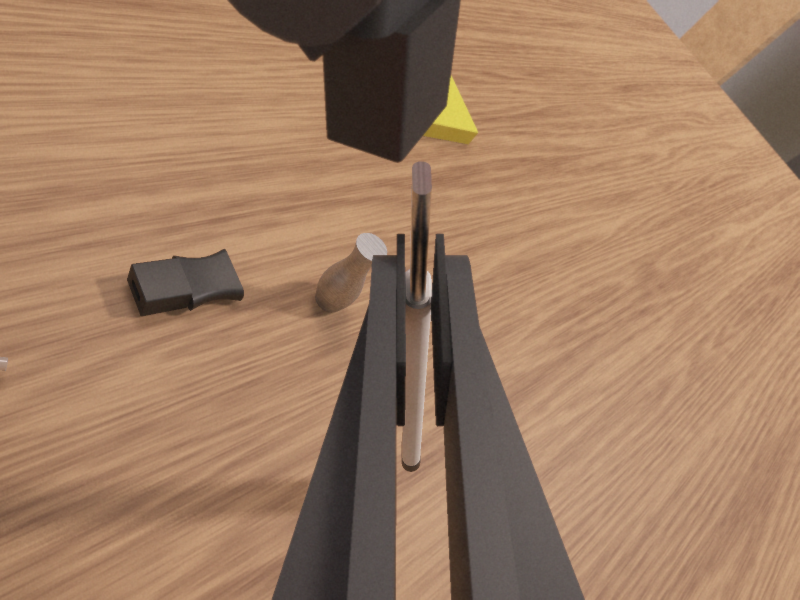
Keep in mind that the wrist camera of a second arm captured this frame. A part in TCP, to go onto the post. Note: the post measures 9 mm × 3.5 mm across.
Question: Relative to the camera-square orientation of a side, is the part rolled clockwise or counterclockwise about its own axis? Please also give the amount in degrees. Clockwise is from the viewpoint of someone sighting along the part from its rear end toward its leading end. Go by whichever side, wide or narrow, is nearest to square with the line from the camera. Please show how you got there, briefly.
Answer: Across its leading end, its midline runs from (353, 110) to (425, 133)
Square to the camera, that would run from (349, 119) to (429, 124)
So it's rolled about 25° clockwise
Final answer: Clockwise, 25°

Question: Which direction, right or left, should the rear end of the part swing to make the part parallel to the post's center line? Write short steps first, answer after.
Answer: Leading end at (389, 121)
10 mm back along its center line: (392, 56)
If it were straight, that would be at (388, 58)
The difference has a component of 4.0 px right
At about 7.41 px/mm, that's 4.0 / 7.41 = 0.5 mm
Its rear end leans asin(0.5 / 10) = 3° that way, so its leading end points left
Final answer: Left

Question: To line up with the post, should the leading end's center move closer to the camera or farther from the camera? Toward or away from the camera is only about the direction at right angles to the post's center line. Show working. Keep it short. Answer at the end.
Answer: Leading end at (389, 121), post at (421, 177)
Gap along the axis ≈ 17.6 mm
Pushed straight on, it lands at (390, 208)
Its miss has a component of 31.2 px closer to the camera
Scale that way ≈ 3.85 px/mm
Offset = 31.2 / 3.85 = 8.1 mm
Final answer: Farther

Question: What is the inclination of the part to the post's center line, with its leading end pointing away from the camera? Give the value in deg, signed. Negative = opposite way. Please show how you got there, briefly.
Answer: Leading end at (389, 121)
10 mm back along its center line: (392, 56)
If it were straight, that would be at (388, 58)
The difference has a component of 2.2 px farther from the camera
At about 4.02 px/mm, that's 2.2 / 4.02 = 0.5 mm
Its rear end leans asin(0.5 / 10) = 3° that way, so its leading end points closer to the camera
Final answer: -3

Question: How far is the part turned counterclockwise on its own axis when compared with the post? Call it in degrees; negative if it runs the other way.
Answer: -26

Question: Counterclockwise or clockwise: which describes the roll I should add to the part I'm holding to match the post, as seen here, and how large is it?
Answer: Counterclockwise, 26°.
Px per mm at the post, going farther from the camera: 3.7
